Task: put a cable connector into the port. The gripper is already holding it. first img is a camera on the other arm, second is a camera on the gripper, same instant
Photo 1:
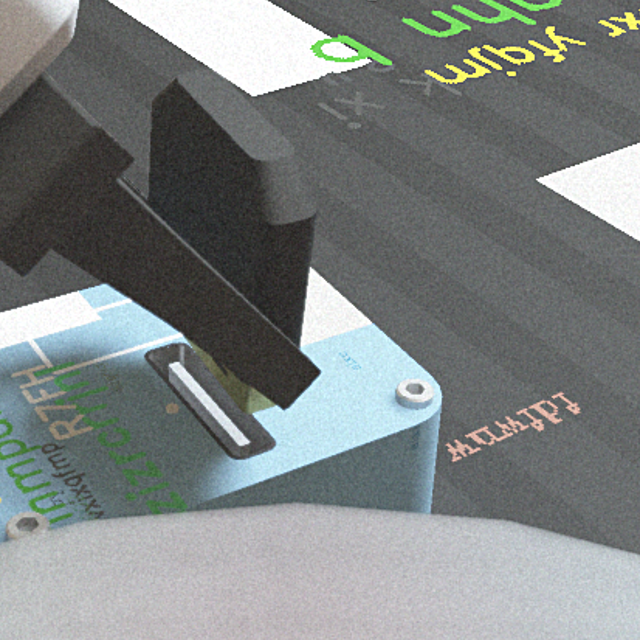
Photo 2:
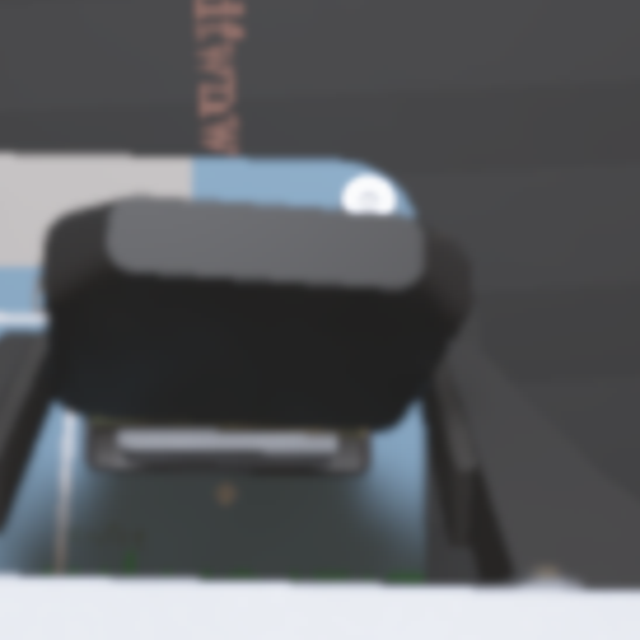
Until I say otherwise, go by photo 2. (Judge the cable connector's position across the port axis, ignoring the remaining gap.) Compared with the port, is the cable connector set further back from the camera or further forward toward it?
Further back
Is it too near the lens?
No
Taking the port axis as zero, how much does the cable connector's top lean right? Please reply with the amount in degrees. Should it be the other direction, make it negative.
5.4
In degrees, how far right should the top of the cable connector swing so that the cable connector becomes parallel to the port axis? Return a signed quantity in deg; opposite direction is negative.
-5.4
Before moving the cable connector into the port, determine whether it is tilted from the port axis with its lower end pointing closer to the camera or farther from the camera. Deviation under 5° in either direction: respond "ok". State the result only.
ok
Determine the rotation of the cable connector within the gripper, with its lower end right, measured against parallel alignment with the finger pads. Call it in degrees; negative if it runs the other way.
-5.3
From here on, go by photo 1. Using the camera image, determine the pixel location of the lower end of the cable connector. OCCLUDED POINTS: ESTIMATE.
(215,352)
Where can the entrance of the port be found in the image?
(207,398)
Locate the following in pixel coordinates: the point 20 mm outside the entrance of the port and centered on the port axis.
(206,284)
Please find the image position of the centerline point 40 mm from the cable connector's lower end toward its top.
(234,113)
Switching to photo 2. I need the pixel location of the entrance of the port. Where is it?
(227,439)
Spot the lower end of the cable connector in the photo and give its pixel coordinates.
(227,405)
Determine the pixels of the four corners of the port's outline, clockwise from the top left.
(90,408), (366,413), (366,470), (87,465)
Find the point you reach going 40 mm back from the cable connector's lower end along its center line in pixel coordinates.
(267,240)
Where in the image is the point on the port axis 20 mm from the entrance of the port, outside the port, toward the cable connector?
(224,380)
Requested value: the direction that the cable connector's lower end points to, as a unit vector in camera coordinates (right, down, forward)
[-0.11, 0.39, 0.92]
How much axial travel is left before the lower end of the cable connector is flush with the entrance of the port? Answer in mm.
8 mm
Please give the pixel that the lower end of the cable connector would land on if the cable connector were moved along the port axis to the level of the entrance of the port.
(228,426)
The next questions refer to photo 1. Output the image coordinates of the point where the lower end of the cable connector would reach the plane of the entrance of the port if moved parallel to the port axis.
(215,395)
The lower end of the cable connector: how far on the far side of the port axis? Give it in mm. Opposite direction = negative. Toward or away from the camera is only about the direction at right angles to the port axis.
1
